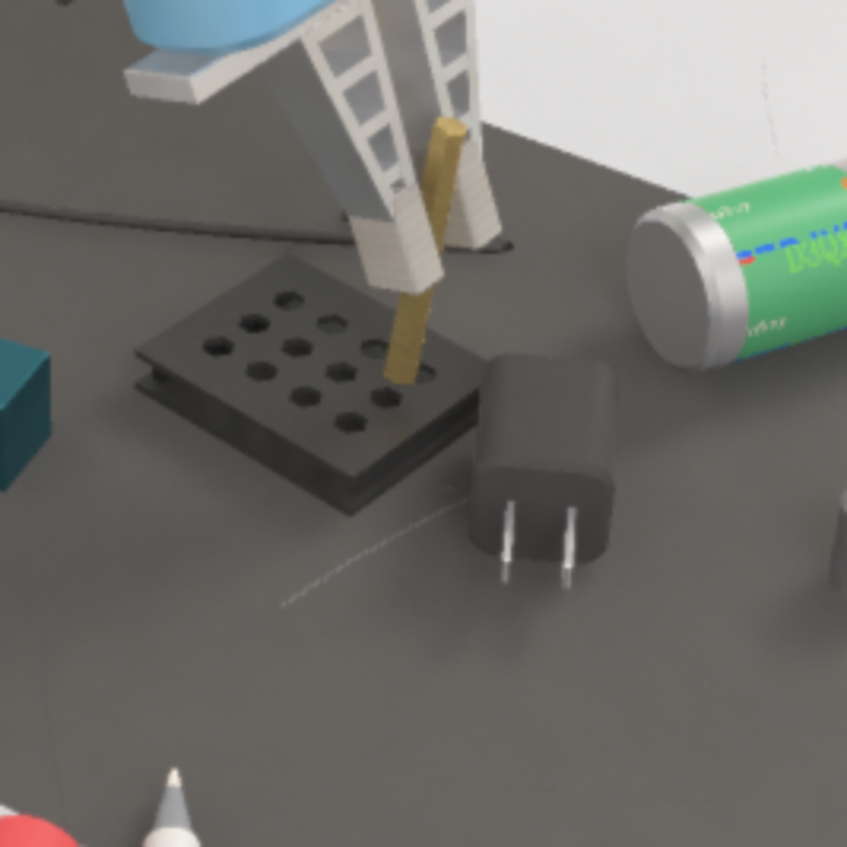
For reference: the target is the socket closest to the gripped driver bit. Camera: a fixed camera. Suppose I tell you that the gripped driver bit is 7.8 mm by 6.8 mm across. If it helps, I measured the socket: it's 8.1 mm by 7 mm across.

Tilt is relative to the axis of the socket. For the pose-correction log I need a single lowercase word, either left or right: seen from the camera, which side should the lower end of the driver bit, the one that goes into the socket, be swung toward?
right
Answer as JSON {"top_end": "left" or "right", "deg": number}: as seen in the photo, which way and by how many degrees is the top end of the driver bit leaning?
{"top_end": "right", "deg": 6}
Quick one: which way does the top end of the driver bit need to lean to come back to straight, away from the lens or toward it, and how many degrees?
Toward the lens, 5°
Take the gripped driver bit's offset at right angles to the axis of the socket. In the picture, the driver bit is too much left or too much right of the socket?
Too much right
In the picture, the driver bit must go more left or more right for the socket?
More left
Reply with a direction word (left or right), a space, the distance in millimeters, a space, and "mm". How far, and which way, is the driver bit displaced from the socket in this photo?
right 2.7 mm
